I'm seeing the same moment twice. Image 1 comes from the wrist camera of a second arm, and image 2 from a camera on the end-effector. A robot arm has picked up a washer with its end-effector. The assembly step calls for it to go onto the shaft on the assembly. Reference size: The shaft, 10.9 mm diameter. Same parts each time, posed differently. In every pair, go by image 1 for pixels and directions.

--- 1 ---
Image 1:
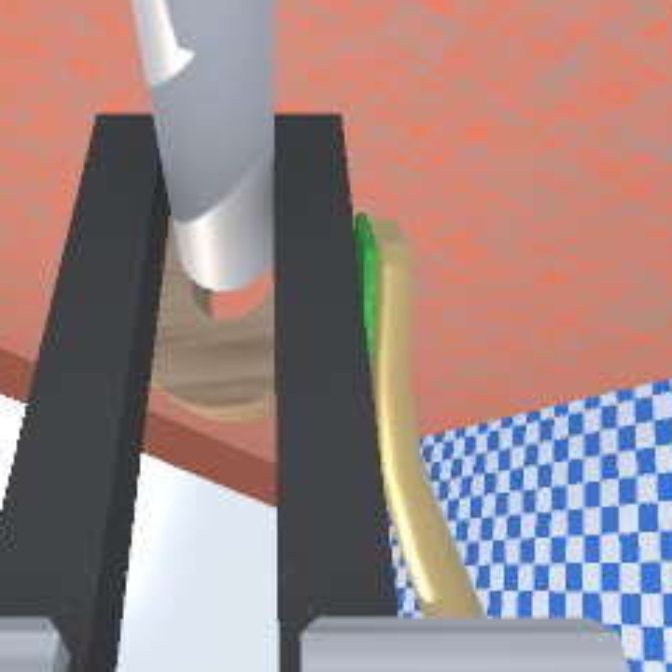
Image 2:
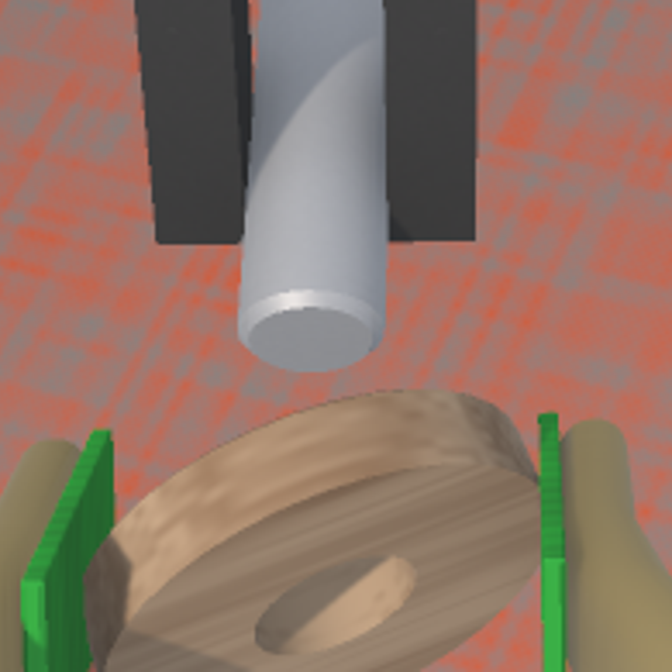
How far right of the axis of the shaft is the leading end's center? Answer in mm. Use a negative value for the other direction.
0.5
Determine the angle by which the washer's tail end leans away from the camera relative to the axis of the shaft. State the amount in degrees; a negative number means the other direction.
-3
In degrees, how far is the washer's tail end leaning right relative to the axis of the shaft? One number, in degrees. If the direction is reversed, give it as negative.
21
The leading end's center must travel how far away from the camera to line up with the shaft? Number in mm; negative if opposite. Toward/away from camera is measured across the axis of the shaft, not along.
-3.0
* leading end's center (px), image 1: (232, 275)

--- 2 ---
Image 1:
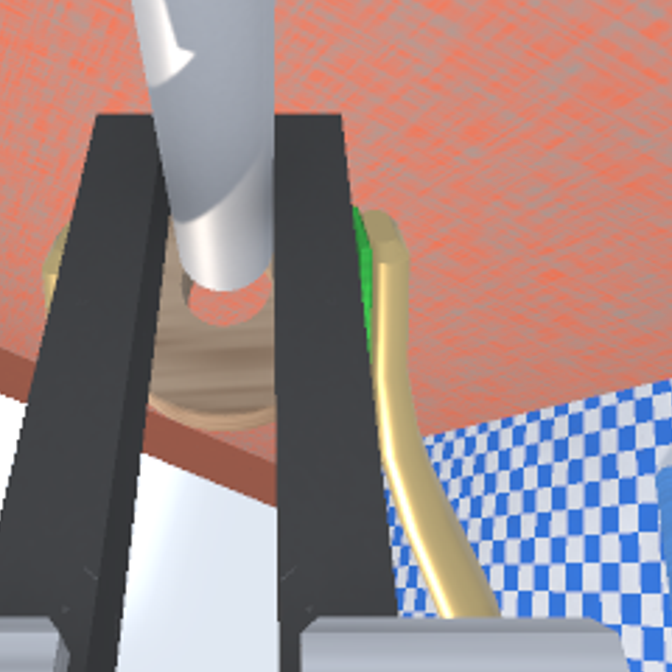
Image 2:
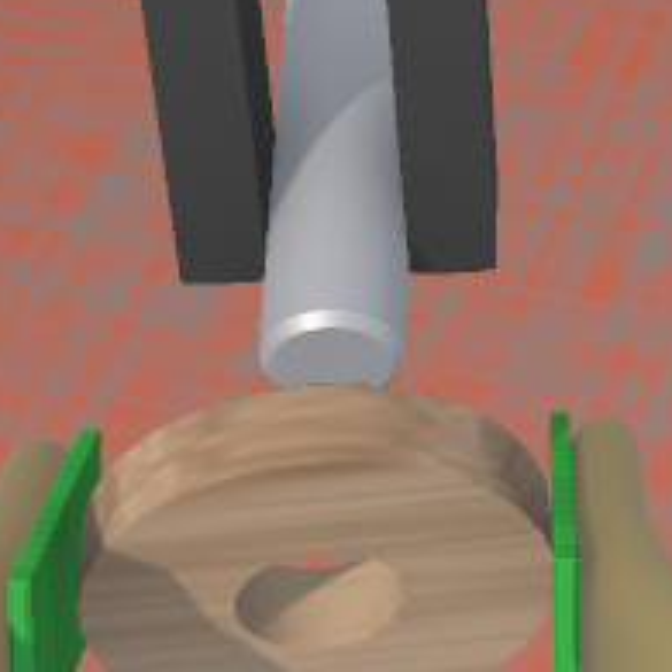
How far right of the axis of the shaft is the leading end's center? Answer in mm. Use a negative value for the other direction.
-0.3
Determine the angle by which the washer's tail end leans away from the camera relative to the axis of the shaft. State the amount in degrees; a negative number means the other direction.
-1
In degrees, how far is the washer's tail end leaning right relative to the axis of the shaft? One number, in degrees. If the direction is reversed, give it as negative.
4
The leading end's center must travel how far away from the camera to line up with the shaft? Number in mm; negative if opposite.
-1.8
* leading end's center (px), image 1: (226, 280)

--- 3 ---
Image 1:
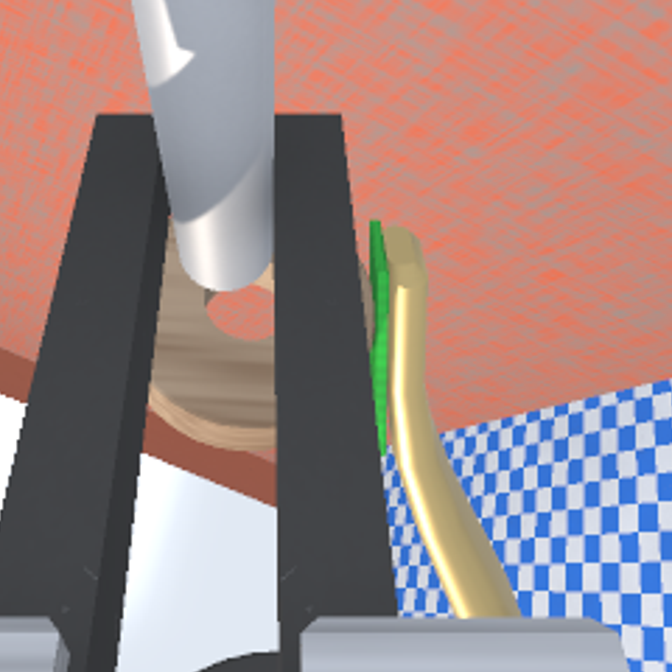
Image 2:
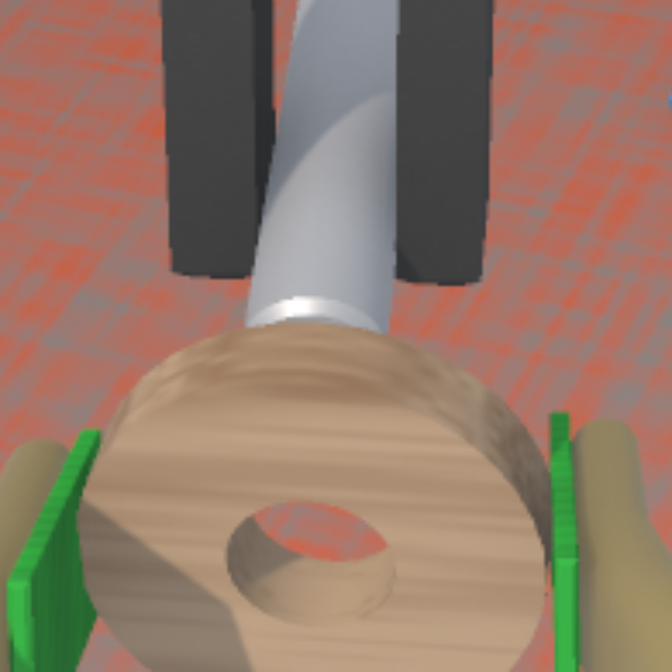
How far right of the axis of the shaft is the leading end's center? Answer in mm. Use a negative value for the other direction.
2.5
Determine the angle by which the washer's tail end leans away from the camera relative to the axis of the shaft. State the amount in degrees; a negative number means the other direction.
-8
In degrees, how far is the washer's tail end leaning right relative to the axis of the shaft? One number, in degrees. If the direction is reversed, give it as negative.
-6
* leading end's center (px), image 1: (249, 296)
